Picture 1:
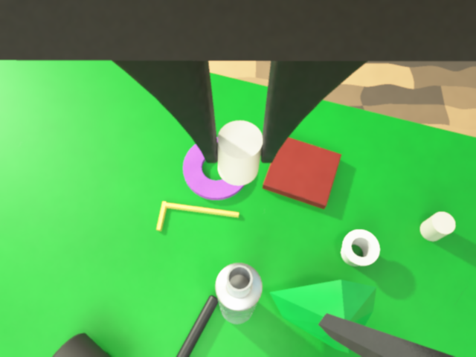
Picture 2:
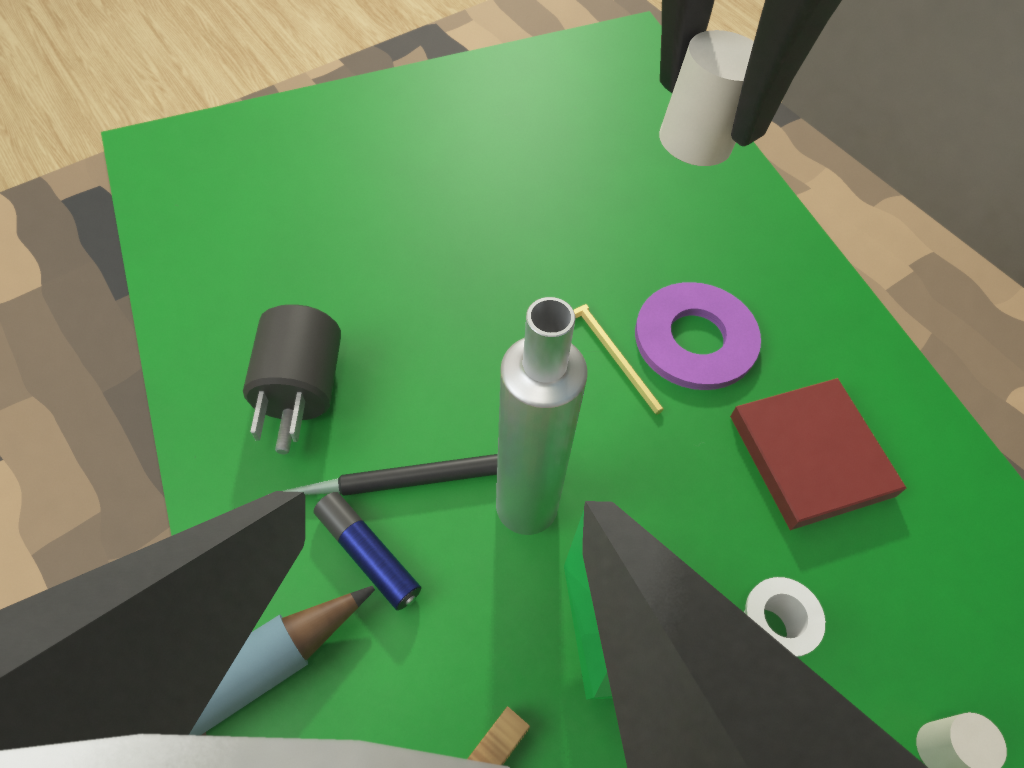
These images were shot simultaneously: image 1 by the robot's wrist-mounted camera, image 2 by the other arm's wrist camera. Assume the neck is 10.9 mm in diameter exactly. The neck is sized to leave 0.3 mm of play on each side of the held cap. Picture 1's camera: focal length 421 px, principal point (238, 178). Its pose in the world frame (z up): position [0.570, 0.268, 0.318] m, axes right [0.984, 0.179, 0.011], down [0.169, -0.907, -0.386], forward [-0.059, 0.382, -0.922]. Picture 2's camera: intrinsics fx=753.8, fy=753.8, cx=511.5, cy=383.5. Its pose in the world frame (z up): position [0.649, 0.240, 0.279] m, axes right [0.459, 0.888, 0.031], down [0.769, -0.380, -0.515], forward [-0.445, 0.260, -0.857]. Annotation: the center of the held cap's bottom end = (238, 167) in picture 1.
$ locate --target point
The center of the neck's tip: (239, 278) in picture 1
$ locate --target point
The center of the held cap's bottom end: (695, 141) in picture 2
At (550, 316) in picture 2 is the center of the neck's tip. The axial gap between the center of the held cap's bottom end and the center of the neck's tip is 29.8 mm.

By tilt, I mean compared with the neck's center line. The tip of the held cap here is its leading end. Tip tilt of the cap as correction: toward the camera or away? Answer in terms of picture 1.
As correction, the tip should be tilted 5° away from the camera.
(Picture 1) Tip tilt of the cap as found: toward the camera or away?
As found, the tip is tilted 5° toward the camera.
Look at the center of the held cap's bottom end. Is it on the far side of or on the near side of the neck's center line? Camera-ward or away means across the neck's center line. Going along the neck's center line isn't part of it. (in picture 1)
Far side
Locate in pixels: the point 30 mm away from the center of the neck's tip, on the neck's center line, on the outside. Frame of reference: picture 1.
(240, 263)
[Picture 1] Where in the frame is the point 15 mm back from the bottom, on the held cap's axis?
(239, 146)
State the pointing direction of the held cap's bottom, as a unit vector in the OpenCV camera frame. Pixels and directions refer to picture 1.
[-0.04, 0.47, 0.88]
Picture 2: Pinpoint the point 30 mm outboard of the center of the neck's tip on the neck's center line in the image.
(563, 220)
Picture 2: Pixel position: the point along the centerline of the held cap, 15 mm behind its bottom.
(720, 76)
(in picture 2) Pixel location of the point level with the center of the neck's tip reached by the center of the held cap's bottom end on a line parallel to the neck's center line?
(665, 241)
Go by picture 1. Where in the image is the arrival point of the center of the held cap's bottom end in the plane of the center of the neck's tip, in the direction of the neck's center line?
(237, 195)
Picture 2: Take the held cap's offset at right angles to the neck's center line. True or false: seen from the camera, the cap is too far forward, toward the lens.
False
